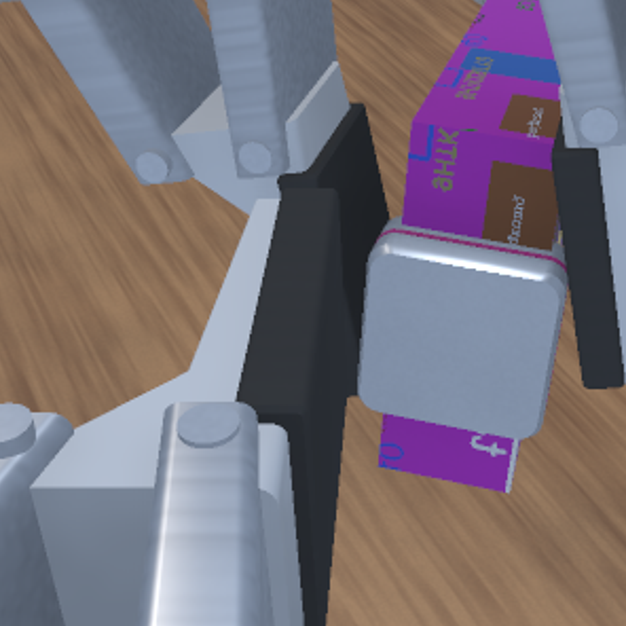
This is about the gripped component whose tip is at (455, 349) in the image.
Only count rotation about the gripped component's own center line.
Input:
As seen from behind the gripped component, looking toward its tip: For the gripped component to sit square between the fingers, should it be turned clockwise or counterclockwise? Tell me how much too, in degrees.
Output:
clockwise, 16°

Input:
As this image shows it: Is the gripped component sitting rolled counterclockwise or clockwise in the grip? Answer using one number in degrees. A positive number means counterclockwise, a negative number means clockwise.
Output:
-16

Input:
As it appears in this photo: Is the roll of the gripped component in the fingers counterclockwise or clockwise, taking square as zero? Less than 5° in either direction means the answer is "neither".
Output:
clockwise

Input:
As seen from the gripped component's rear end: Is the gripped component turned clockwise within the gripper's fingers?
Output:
no
